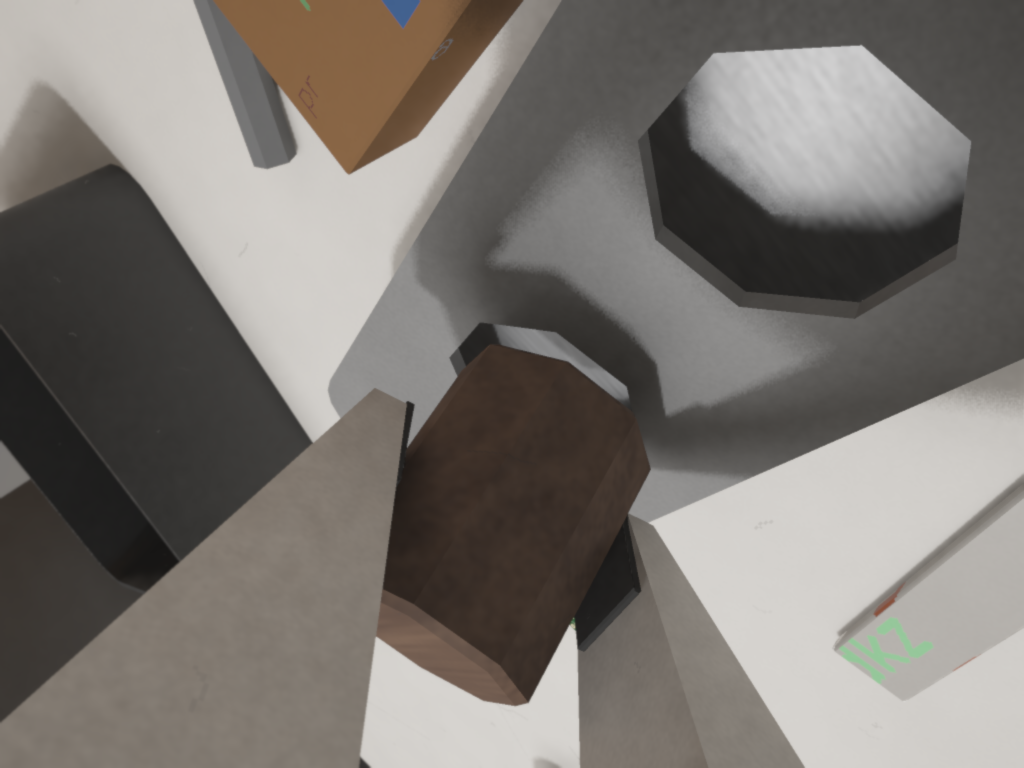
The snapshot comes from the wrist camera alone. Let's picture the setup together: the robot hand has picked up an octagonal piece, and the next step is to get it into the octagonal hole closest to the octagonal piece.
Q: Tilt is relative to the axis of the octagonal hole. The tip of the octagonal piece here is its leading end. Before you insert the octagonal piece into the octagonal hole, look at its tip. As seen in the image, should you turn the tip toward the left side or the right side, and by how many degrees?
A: The left side, 2 degrees
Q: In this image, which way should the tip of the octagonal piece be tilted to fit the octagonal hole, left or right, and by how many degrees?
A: Left, 2 degrees
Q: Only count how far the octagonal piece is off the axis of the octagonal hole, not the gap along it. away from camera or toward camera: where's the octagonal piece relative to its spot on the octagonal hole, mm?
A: toward camera, 7.7 mm
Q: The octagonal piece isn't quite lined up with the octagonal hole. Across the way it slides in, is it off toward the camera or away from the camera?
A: toward
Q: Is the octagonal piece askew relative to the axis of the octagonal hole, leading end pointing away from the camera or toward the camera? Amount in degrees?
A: 7° toward
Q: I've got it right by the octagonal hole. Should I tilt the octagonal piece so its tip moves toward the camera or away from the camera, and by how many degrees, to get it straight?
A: Tip away from the camera, 7°
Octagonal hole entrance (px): [542, 400]
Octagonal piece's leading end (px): [557, 412]
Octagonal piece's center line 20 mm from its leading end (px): [492, 518]
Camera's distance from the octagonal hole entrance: 13.6 cm
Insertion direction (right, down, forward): [0.45, -0.70, 0.56]
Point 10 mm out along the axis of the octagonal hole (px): [515, 444]
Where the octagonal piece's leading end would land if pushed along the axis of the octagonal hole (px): [572, 386]
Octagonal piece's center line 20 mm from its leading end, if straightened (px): [499, 515]
